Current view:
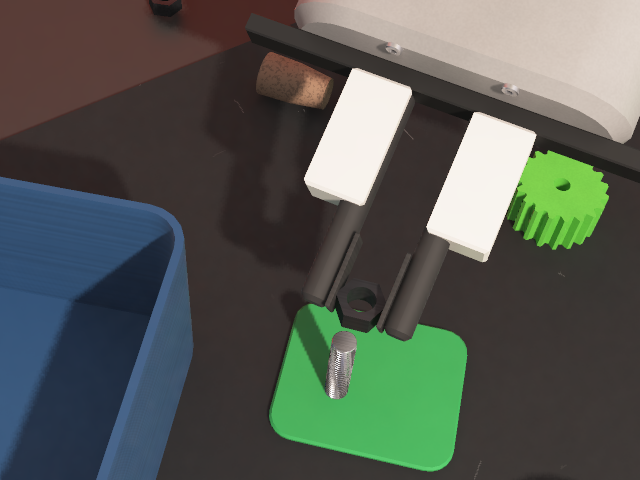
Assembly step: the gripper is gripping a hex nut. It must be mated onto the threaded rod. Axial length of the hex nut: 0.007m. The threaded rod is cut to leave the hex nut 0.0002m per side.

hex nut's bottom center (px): [359, 312]
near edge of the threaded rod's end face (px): [342, 352]
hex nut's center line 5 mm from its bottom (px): [360, 302]
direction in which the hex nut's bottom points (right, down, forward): [-0.07, 0.59, 0.81]
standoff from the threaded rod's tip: 19.0 mm
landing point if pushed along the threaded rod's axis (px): [352, 344]
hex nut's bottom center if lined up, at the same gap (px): [350, 308]

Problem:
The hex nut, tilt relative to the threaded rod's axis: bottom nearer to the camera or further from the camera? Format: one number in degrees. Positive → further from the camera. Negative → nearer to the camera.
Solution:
0

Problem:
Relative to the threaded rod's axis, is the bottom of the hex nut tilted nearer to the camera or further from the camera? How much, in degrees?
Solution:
0°

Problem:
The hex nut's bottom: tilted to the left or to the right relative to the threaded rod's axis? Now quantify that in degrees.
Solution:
0°

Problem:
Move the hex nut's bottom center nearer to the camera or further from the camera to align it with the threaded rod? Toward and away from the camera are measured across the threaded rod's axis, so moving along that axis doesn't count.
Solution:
further
